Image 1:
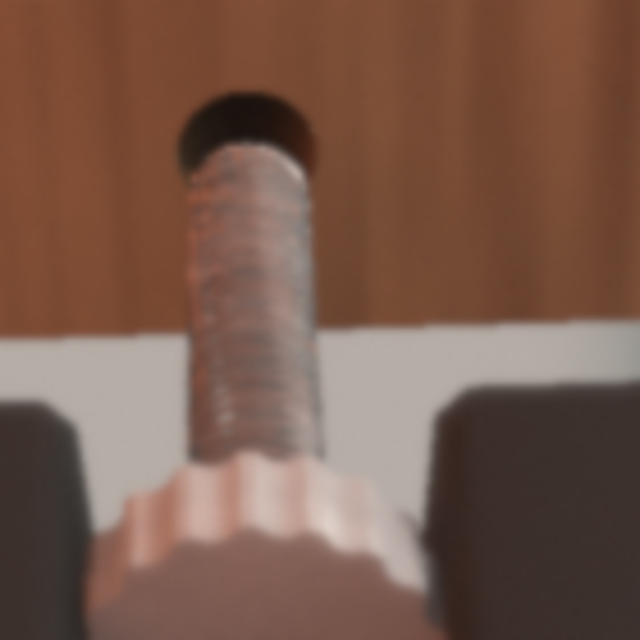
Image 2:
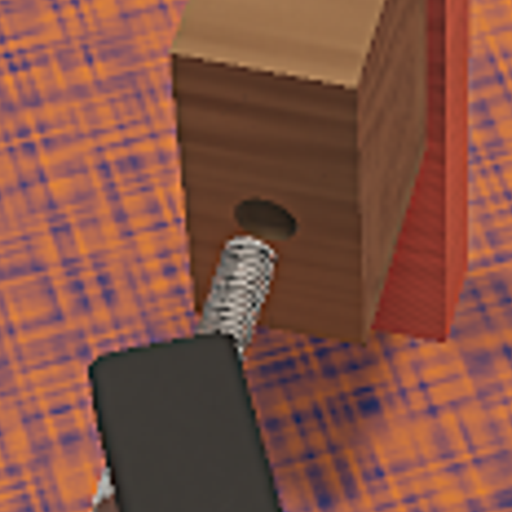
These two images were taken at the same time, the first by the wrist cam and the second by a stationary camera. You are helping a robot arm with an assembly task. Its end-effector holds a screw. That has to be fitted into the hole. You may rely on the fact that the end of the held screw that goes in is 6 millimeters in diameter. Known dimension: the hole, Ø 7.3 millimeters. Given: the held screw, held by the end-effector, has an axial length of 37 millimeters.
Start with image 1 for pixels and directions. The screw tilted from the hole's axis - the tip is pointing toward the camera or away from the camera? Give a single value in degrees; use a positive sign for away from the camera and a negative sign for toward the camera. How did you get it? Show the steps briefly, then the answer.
Tip at [247, 194]
30 mm back along its center line: [258, 568]
If it were straight, that would be at [259, 570]
The difference has a component of 2.0 px toward the camera
At about 19.48 px/mm, that's 2.0 / 19.48 = 0.1 mm
Its tail end leans asin(0.1 / 30) = 0° that way
Answer: 0
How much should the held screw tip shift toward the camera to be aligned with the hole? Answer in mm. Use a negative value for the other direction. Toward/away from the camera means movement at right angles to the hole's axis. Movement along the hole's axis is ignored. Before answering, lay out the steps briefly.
Image 1: tip at [247, 194], hole at [247, 154]
Image 2: tip at [251, 253], hole at [265, 220]
Let g be the gap along the axis, d the offset away from image 1's camera, and s the offset to the right in image 1
s ≈ 0.0 mm
In image 1 it looks 2.0 mm out along the axis: 0.49 g + 0.87 d = 2.0
In image 2 it looks 3.9 mm out along the axis: 0.81 g - 0.14 d - 0.56 s = 3.9
Solving: g = 4.7 mm, d = -0.4 mm
Answer: -0.4
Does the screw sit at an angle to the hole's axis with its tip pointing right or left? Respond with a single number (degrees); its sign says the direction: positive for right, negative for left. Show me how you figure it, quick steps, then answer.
Tip at [247, 194]
30 mm back along its center line: [258, 568]
If it were straight, that would be at [259, 570]
The difference has a component of 0.8 px left
At about 24.83 px/mm, that's 0.8 / 24.83 = 0.0 mm
Its tail end leans asin(0.0 / 30) = 0° that way
Answer: 0
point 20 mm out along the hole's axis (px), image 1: [254, 373]
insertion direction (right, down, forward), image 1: [0.00, -0.61, 0.79]
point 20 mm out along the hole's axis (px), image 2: [217, 365]
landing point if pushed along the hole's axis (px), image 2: [262, 219]
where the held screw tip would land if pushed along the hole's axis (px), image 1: [246, 147]
